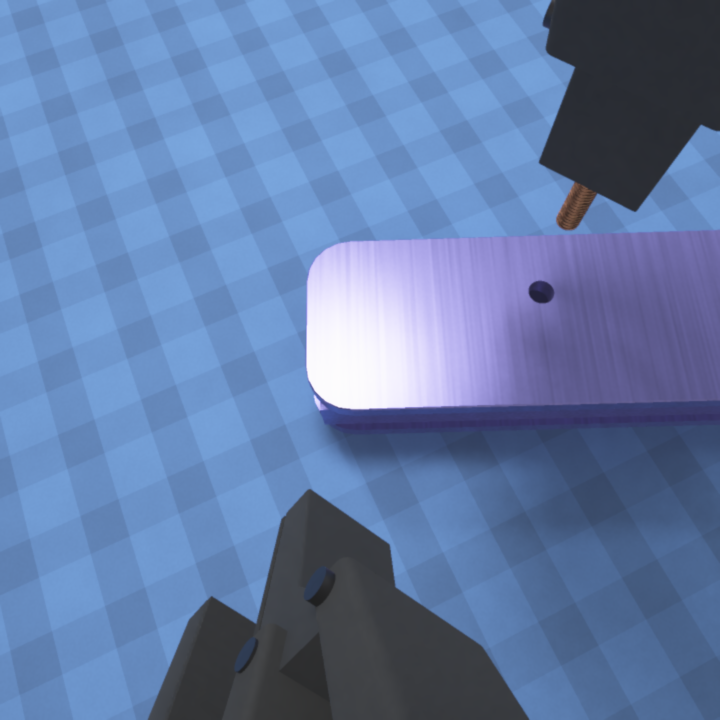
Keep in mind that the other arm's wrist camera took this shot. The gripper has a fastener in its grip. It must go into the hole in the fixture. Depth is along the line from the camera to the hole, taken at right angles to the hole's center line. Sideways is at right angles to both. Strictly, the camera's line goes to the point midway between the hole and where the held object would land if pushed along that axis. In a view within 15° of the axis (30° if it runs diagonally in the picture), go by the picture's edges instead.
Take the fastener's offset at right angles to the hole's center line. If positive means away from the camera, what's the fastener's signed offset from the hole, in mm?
+7.2 mm
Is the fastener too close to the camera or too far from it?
Too far
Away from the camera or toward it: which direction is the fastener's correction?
Toward the camera.
